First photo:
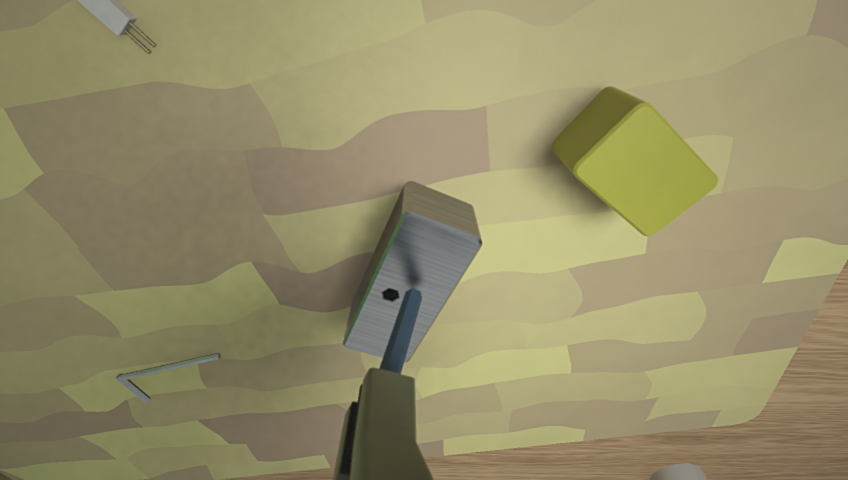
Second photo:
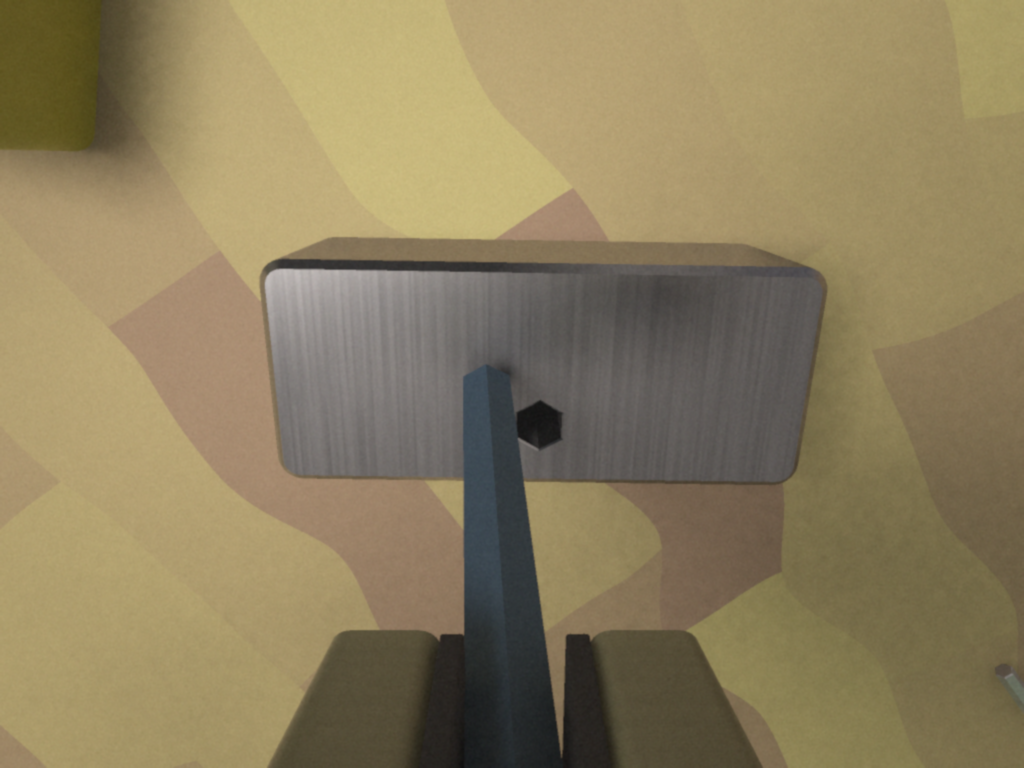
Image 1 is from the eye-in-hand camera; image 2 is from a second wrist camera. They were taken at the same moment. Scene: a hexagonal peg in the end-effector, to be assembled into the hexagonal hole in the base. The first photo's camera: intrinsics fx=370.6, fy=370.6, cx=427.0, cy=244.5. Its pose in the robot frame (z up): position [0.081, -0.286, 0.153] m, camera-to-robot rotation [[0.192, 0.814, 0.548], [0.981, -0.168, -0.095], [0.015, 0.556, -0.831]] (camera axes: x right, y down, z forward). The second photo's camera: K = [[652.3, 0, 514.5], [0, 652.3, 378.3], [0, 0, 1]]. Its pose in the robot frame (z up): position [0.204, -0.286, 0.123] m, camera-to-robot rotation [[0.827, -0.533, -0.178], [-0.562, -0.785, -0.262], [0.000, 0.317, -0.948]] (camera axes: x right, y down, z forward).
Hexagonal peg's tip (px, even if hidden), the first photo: (414, 294)
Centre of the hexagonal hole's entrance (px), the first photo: (390, 295)
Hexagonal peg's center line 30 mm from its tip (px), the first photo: (397, 348)
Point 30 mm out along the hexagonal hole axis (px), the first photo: (385, 348)
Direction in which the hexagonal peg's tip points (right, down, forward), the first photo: [0.17, -0.55, 0.82]
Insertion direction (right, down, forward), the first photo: [-0.02, -0.56, 0.83]
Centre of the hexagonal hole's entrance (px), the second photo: (539, 426)
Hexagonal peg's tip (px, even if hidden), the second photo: (486, 385)
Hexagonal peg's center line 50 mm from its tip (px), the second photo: (507, 698)
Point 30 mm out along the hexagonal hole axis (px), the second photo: (548, 529)
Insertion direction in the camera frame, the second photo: [0.00, -0.32, 0.95]
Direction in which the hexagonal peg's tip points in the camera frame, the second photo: [-0.07, -0.48, 0.88]
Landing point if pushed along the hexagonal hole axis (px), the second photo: (487, 376)
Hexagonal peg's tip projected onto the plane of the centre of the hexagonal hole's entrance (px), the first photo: (414, 287)
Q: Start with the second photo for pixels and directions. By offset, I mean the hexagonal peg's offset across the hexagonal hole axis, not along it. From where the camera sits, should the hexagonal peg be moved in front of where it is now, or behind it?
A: behind
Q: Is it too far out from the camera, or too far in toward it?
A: Too far in toward the camera, 8 mm.
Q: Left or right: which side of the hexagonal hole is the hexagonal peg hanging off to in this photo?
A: left
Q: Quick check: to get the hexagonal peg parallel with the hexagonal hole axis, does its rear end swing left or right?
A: Left
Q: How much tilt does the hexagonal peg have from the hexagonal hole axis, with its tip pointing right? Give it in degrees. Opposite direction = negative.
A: -4.2
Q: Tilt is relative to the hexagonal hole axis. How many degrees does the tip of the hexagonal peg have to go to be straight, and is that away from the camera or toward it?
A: 10.1°, away from the camera
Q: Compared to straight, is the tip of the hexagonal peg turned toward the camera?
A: Yes
